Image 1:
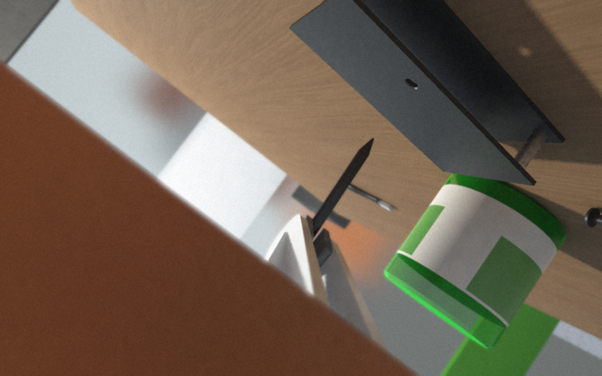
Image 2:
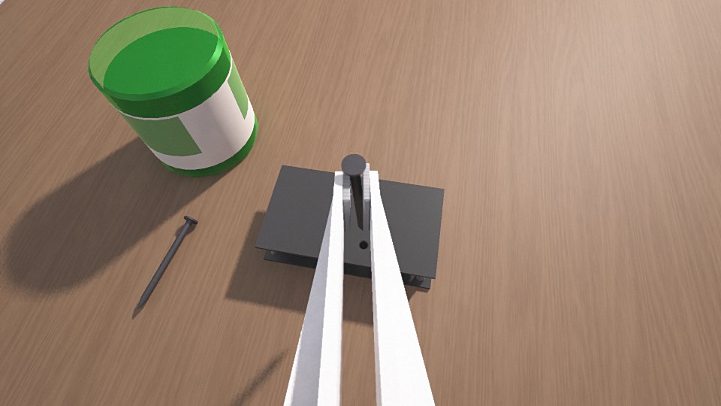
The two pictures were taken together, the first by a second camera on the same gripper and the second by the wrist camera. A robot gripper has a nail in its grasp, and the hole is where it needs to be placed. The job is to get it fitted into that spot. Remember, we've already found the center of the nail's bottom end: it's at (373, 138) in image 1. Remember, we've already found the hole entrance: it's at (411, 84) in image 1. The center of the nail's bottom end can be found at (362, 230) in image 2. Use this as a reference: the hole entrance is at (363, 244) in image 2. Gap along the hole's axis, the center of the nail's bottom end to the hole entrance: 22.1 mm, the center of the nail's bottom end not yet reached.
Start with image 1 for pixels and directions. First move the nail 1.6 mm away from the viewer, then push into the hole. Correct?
No. Swing the nail's rear end 2.1° to the left, pivoting on its tip. Then make that move, and slide it straight in.
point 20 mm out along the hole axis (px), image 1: (375, 133)
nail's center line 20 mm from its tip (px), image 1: (338, 191)
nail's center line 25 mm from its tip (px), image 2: (359, 204)
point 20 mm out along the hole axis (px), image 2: (362, 228)
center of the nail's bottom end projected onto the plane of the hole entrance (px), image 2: (363, 247)
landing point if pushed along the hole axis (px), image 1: (413, 82)
